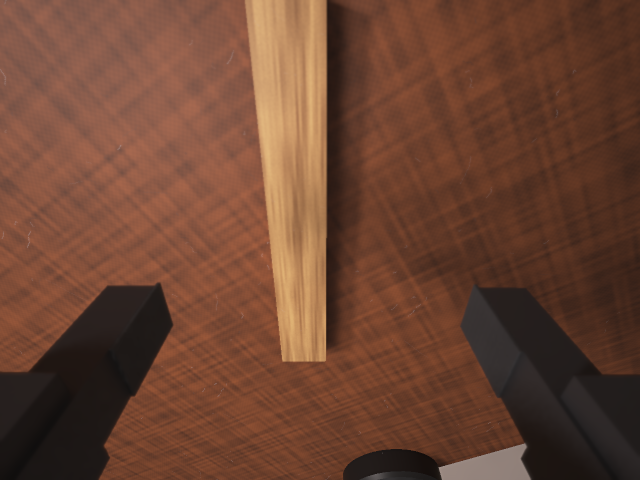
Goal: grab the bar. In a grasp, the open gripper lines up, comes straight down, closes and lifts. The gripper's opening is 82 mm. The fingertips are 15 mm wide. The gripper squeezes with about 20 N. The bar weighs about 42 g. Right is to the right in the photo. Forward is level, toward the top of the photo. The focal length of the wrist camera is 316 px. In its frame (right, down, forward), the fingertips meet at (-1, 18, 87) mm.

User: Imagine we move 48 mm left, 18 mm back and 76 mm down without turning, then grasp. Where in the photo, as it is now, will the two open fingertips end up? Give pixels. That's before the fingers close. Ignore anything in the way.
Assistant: (142, 229) and (303, 230)

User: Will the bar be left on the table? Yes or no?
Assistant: Yes
